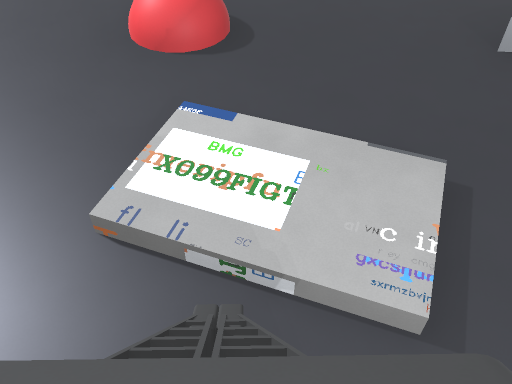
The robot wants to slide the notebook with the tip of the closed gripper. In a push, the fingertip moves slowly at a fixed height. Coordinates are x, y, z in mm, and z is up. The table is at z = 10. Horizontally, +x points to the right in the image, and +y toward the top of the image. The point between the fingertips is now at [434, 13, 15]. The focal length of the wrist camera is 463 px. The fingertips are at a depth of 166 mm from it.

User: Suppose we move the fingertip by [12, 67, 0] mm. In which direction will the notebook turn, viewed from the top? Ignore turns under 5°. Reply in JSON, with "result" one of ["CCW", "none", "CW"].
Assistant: {"result": "CW"}

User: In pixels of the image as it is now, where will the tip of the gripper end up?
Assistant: [253, 190]

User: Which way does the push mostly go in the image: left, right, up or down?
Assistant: up

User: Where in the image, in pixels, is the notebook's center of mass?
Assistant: [278, 194]

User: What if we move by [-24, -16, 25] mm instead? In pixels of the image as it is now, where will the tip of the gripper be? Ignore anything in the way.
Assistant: [130, 329]

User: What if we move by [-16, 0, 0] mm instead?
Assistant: [173, 322]

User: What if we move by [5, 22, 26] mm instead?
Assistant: [232, 229]
